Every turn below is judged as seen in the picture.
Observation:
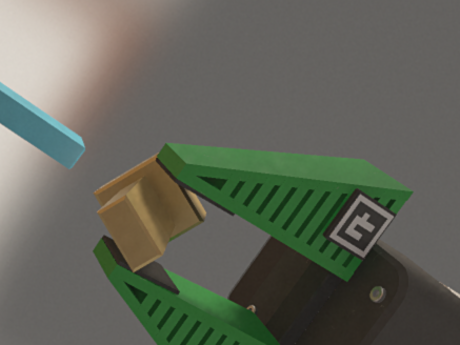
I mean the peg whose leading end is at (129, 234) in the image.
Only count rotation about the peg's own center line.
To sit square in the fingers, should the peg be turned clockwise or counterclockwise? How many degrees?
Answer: 25° counterclockwise
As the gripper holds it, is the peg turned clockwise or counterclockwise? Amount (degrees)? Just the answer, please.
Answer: 25° clockwise
